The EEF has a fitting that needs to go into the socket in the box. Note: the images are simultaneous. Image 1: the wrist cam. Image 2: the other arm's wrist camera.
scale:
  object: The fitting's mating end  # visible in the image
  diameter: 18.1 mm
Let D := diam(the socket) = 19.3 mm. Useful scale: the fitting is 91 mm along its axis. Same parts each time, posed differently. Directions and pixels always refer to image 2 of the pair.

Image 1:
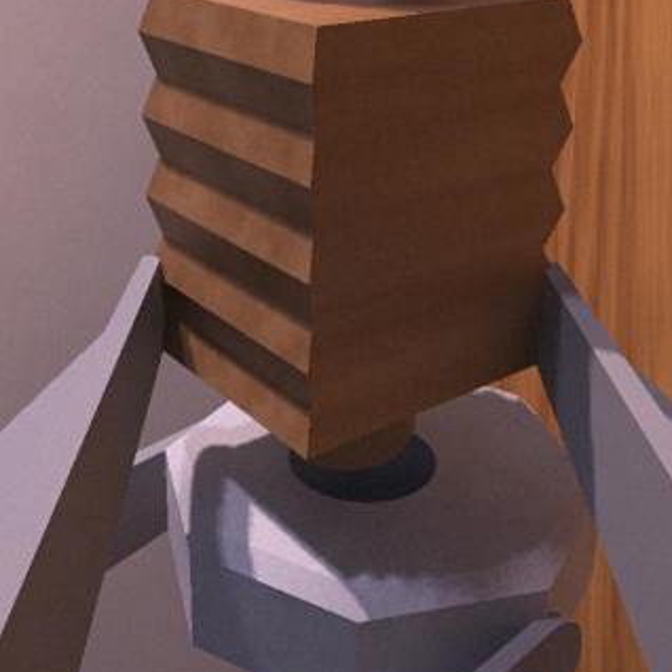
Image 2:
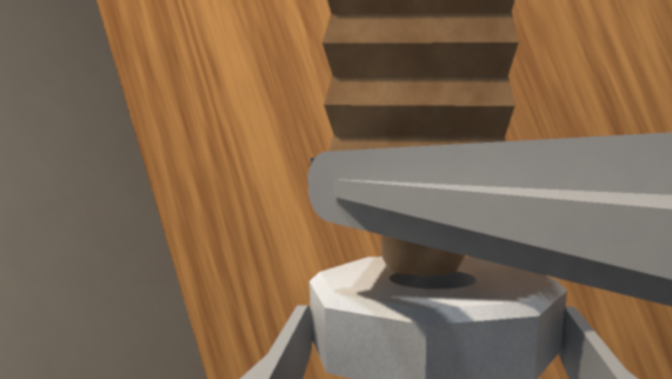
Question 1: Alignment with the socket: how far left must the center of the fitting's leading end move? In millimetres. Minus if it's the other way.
-2.3

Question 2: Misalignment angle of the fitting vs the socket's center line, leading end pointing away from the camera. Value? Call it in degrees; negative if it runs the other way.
0

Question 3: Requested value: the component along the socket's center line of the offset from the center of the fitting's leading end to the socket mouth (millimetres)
2.5 mm

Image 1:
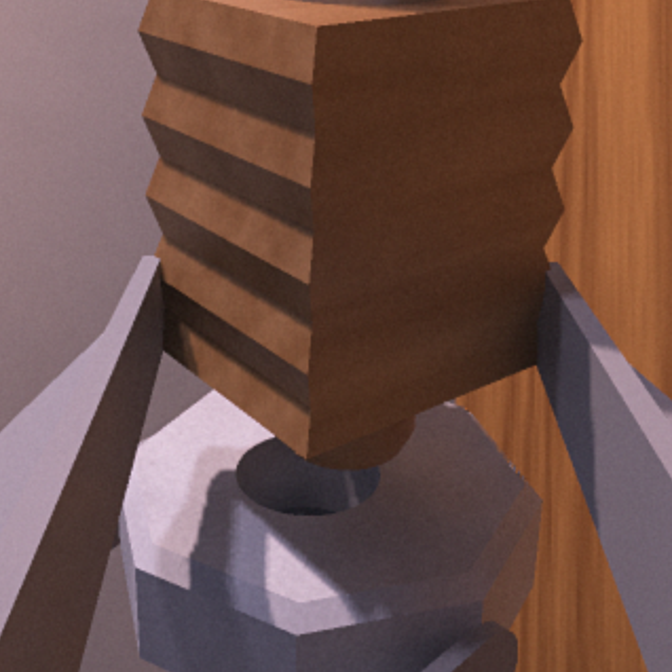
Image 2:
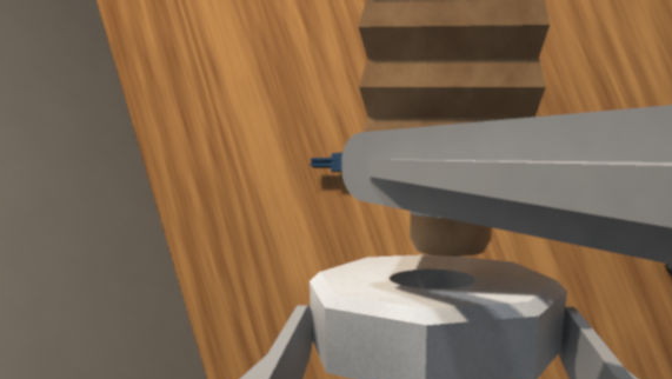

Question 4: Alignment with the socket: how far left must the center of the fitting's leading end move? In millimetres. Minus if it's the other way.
3.6

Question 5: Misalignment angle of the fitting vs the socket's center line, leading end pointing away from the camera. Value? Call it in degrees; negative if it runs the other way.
0

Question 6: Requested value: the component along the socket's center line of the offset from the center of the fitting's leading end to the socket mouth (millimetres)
5.9 mm

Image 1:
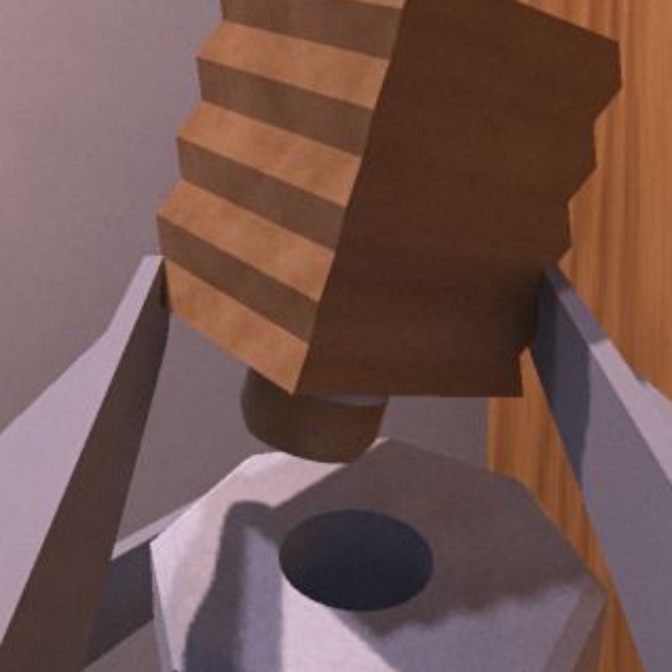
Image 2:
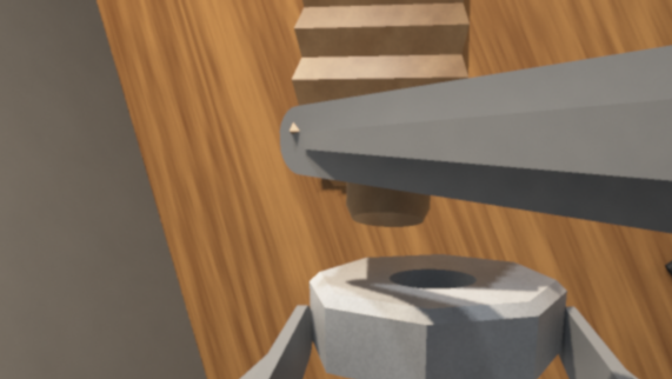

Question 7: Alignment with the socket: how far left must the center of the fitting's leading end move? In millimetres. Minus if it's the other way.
-9.9

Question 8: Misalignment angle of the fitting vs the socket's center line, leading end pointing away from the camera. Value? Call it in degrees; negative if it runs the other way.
-19

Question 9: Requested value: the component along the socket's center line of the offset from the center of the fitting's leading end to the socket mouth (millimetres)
12.7 mm
